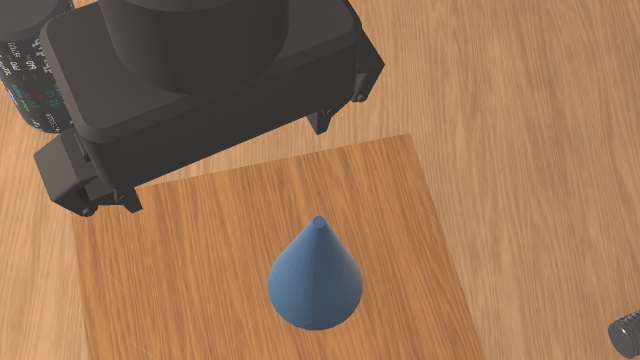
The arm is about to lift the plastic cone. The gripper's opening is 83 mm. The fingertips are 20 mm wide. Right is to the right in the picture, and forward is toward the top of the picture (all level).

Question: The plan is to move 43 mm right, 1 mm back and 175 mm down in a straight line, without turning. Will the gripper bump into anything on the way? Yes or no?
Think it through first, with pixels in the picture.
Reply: Path of the gripper's tip: (223, 153) to (313, 287)
Height above the table: 214 mm to 39 mm
After 158 mm, the body of the gripper hits the plastic cone at (321, 227).
Answer: Yes
